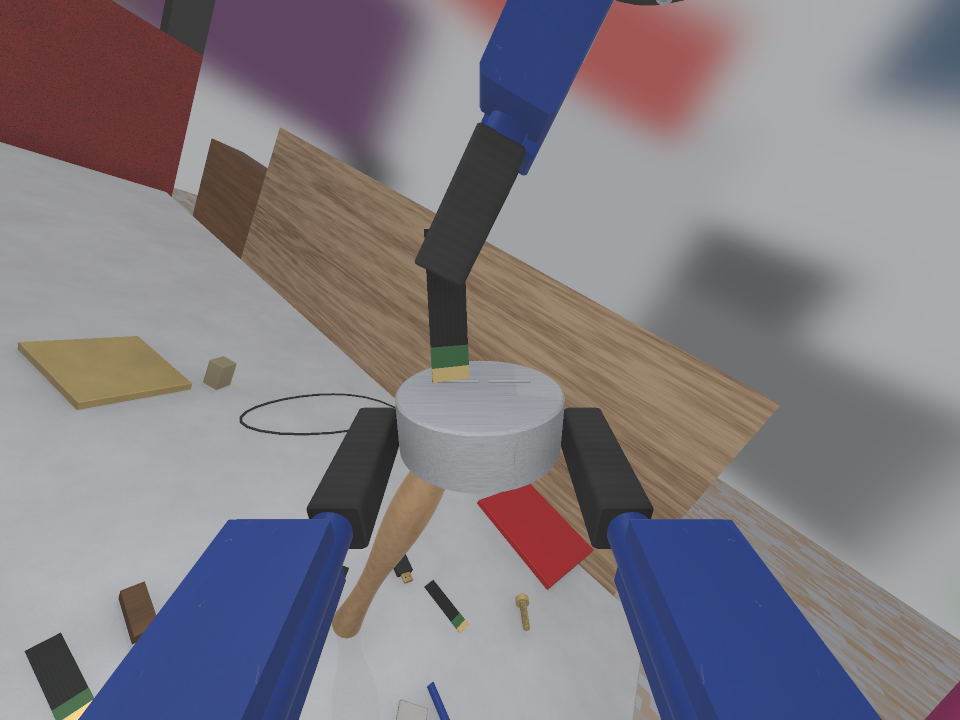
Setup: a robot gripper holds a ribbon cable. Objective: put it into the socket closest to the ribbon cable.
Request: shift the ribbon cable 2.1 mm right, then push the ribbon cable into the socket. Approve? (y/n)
No. Tilt the ribbon cable's back end 11 degrees closer to the camera, pivoting on its tip. Twist it 23 degrees clockwise, as seen from its back end. Then make that move, and push it straight in.
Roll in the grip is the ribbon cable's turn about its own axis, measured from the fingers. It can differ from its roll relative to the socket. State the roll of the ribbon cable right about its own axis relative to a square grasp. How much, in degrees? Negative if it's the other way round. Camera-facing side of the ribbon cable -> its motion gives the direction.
23
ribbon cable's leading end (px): [451, 380]
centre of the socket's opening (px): [458, 381]
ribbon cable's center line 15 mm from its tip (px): [448, 328]
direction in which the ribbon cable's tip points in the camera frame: [0.03, 0.98, 0.17]
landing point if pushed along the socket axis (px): [451, 381]
